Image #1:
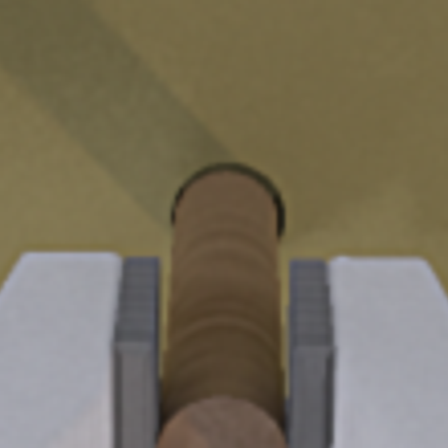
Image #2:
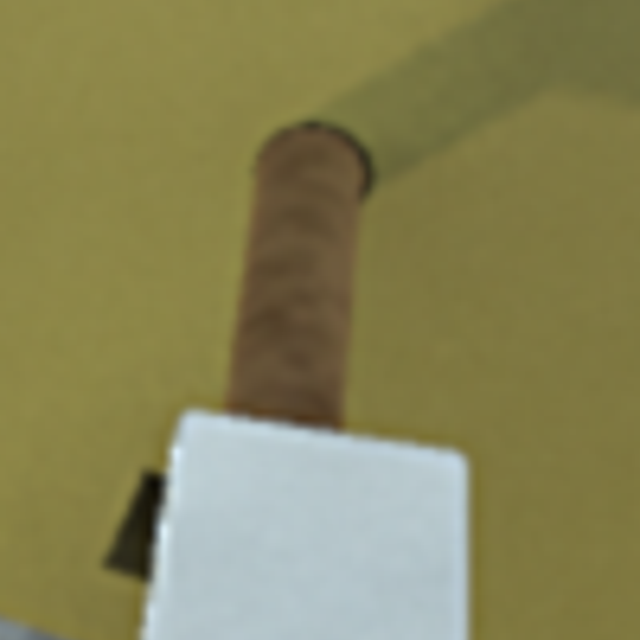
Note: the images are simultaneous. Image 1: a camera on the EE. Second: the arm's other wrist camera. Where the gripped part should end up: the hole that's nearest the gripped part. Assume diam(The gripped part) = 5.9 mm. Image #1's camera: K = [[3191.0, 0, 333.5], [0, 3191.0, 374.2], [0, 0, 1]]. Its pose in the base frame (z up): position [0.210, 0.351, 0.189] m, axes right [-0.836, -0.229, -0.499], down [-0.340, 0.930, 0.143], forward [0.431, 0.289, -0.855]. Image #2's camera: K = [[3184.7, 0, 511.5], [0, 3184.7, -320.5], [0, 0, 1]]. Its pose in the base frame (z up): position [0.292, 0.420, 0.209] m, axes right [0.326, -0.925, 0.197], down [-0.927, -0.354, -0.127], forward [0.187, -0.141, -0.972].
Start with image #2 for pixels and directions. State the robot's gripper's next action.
It's lined up and straight, so push it straight in.
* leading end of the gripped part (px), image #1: x=225, y=222
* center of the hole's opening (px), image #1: x=228, y=217
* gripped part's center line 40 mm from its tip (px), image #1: x=222, y=443
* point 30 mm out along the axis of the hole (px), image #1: x=221, y=376
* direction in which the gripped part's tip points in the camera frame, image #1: [-0.03, -0.29, 0.96]
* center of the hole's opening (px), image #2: x=313, y=174
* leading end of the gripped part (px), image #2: x=310, y=173
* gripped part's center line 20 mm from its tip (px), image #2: x=286, y=393
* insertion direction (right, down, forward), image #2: [0.01, -0.38, 0.92]
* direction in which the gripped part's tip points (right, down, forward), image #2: [0.00, -0.39, 0.92]
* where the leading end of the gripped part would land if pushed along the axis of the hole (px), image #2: x=310, y=171
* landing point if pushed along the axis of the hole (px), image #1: x=225, y=221
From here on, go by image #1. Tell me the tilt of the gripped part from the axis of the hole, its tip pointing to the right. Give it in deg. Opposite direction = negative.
0
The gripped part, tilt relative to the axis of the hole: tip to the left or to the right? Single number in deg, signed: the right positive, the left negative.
0
